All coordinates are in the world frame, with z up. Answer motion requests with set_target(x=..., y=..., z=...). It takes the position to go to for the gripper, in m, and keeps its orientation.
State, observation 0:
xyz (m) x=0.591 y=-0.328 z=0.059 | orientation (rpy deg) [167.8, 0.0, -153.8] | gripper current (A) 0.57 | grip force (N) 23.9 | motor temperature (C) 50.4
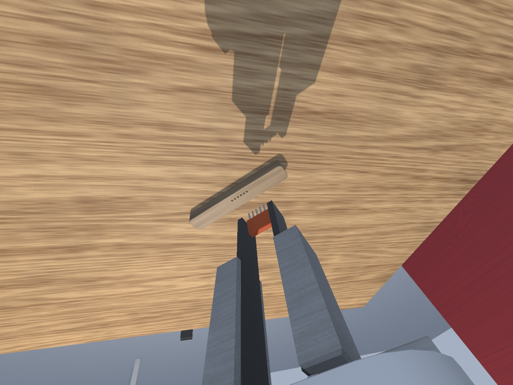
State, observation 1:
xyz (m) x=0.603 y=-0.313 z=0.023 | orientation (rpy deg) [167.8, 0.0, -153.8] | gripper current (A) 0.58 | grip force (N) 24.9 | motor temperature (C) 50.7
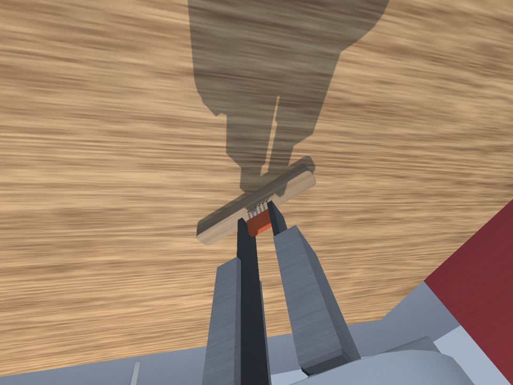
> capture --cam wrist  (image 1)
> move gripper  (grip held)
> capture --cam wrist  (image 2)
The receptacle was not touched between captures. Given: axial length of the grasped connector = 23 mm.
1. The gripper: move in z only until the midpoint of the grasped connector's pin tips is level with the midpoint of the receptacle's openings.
set_target(x=0.603, y=-0.313, z=0.021)

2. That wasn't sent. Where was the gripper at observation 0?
x=0.591 y=-0.328 z=0.059
